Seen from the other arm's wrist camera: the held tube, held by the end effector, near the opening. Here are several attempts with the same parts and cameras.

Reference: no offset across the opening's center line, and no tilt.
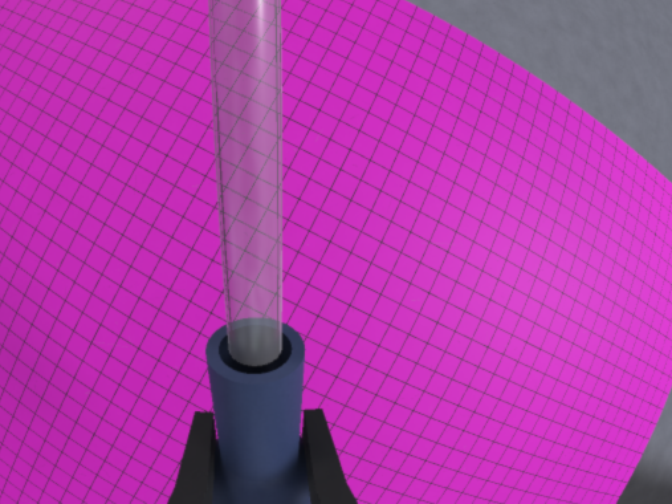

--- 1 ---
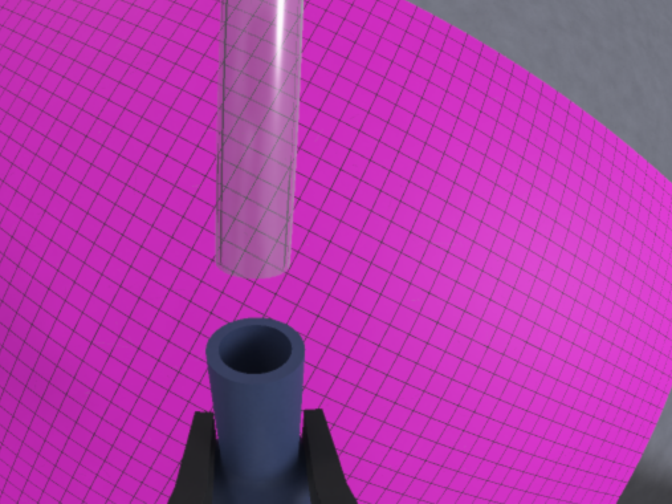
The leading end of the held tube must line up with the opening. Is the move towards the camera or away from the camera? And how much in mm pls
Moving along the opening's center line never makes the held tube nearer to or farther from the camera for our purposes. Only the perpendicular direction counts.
Away, 9.9 mm
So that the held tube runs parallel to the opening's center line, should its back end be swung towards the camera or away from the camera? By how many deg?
Towards, 7 degrees
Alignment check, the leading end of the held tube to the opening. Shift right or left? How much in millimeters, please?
Left, 0.1 mm
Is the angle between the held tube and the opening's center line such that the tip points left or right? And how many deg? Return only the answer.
Left, 3 degrees

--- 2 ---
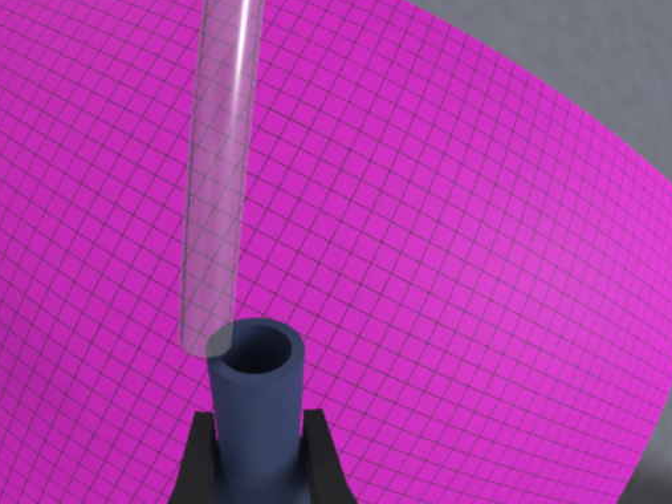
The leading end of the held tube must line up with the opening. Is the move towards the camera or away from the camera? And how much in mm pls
Towards, 1.1 mm
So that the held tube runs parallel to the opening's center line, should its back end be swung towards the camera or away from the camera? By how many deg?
Towards, 10 degrees
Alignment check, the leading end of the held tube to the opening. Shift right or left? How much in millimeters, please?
Right, 8.3 mm
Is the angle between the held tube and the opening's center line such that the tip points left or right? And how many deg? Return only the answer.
Left, 8 degrees

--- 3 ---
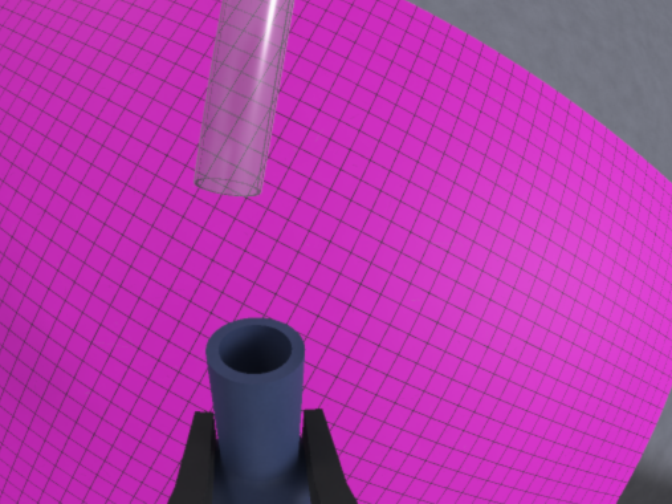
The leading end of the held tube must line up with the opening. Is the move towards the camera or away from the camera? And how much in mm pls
Away, 2.4 mm
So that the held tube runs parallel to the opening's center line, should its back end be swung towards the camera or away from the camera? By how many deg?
Towards, 8 degrees
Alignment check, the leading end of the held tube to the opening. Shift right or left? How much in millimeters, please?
Right, 2.9 mm
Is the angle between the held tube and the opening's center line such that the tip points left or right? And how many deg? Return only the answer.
Left, 11 degrees

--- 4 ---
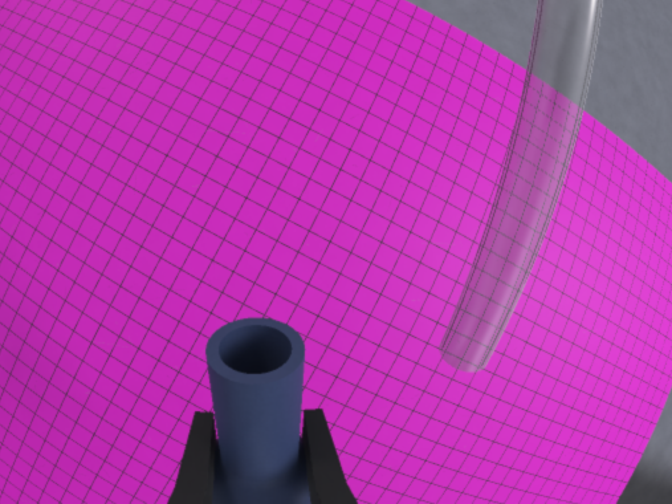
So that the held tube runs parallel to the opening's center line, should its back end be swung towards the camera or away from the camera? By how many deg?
Towards, 2 degrees
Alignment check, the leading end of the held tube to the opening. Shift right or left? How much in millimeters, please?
Left, 34.2 mm
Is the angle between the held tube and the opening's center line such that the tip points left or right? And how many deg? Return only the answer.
Left, 7 degrees

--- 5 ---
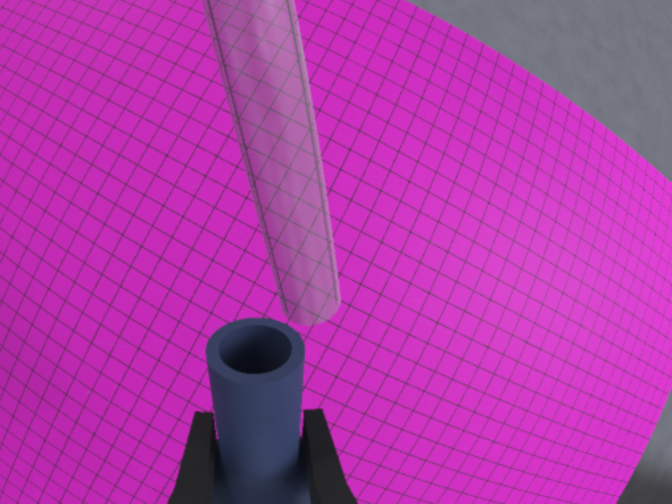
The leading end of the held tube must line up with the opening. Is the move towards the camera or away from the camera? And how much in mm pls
Away, 2.0 mm
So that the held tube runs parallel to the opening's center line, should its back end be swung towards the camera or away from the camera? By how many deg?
Away, 11 degrees
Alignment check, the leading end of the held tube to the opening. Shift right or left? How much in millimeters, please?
Left, 8.6 mm
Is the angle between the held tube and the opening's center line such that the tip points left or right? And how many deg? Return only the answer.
Right, 10 degrees

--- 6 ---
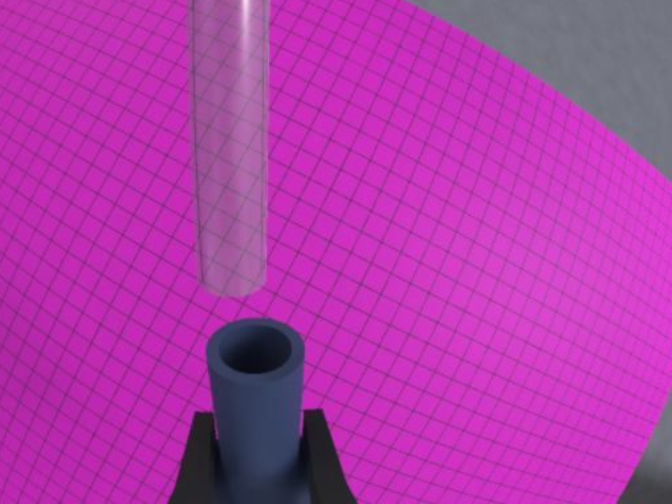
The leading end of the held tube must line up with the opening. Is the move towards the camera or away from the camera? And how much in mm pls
Away, 6.9 mm
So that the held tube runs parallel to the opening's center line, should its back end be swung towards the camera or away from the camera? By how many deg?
Towards, 1 degree
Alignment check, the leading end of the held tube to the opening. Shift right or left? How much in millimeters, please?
Right, 2.9 mm
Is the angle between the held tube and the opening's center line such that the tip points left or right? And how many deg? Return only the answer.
Left, 2 degrees

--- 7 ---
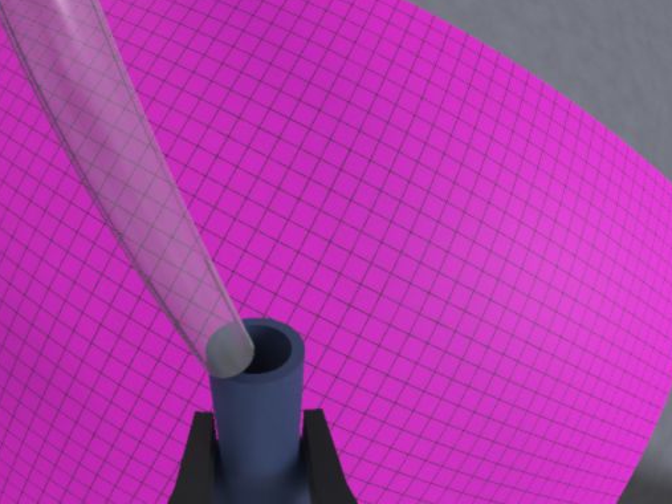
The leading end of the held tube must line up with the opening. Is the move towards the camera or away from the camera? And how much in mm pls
Away, 3.9 mm
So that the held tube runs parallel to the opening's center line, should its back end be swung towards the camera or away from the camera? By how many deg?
Away, 14 degrees
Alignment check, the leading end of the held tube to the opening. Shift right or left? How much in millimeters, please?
Right, 4.6 mm
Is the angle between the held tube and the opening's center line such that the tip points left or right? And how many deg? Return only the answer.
Right, 14 degrees
